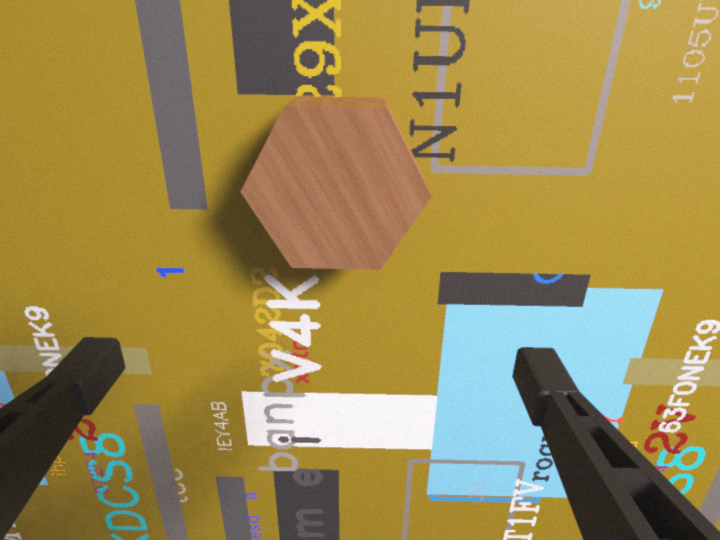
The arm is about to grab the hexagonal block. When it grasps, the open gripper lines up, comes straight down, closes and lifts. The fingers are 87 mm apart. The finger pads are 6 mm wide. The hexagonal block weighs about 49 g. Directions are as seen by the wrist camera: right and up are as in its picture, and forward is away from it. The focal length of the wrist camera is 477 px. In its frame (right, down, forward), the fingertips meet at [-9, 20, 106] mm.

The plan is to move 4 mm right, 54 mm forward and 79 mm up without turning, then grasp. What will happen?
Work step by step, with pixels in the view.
Open fingertips: [215, 90] and [473, 94]
Their height above the table: 15 mm
Way in: clear.
The fingers overlap it by 13 mm from their tips.
They only catch its edge, so the first finger pushes it aside.
Answer: A finger catches its edge, and pushes it aside.

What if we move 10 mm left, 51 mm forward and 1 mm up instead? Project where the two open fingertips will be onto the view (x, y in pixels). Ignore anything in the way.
[168, 324] and [432, 330]

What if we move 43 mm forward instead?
[191, 329] and [469, 335]

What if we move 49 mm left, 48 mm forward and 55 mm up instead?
[45, 158] and [314, 163]

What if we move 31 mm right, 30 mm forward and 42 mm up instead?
[282, 187] and [588, 193]

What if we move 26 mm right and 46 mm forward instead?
[275, 328] and [547, 334]

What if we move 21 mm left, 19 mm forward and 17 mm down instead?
[79, 404] and [411, 412]

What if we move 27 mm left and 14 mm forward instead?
[42, 344] and [387, 351]
